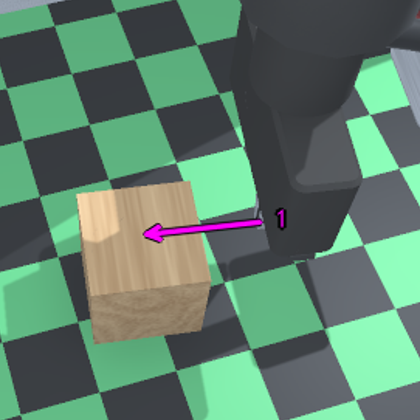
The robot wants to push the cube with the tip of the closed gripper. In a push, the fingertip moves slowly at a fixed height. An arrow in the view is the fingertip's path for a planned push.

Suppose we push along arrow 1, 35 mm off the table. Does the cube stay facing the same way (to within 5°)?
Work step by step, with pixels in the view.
The push goes from [259, 222] to [147, 234].
In the view, it goes mostly left.
The center of mass is at [140, 264].
The push's line passes above the center of mass.
Pushing left, above the center of mass, turns it counterclockwise.
Answer: No
